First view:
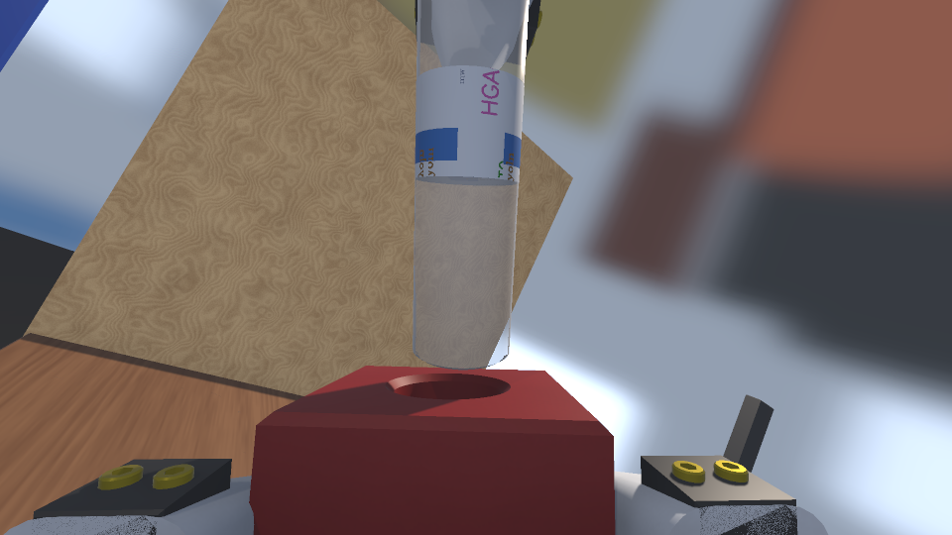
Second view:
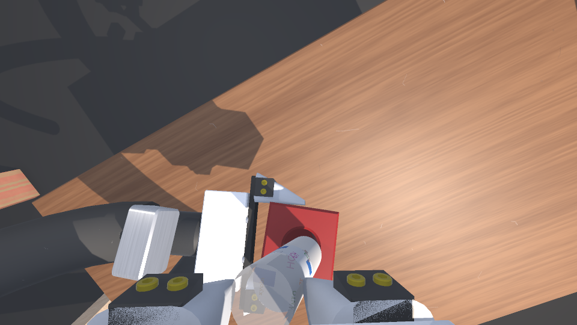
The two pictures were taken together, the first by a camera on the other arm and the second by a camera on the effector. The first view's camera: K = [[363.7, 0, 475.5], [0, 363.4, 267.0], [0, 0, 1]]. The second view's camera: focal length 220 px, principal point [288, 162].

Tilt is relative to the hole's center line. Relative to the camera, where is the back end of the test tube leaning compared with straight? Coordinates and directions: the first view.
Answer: Toward the camera
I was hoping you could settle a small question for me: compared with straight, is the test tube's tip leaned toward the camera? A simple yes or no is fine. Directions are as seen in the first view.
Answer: No
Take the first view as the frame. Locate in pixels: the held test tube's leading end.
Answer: [461, 351]
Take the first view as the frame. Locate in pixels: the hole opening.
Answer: [448, 384]
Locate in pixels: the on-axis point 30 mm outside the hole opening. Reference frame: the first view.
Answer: [452, 273]
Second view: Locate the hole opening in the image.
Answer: [300, 247]
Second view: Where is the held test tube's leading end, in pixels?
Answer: [304, 253]
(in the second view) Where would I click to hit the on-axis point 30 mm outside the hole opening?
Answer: [303, 255]
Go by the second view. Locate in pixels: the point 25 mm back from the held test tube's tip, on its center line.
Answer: [297, 260]
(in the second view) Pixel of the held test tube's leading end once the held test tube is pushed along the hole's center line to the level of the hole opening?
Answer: [303, 251]
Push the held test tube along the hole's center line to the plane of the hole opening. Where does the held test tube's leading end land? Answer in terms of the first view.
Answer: [460, 382]
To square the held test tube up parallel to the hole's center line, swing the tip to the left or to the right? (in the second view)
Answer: left
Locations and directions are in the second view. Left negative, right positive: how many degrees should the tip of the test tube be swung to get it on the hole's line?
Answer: -15°
